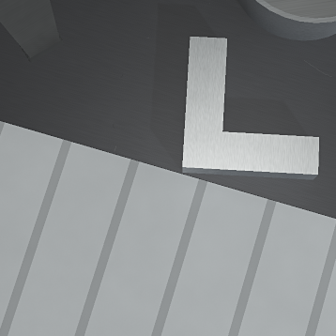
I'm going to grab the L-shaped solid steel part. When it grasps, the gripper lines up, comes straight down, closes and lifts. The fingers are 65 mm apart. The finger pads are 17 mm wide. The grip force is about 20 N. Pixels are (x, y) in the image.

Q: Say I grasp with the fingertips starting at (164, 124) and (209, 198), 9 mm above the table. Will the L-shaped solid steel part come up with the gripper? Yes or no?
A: No
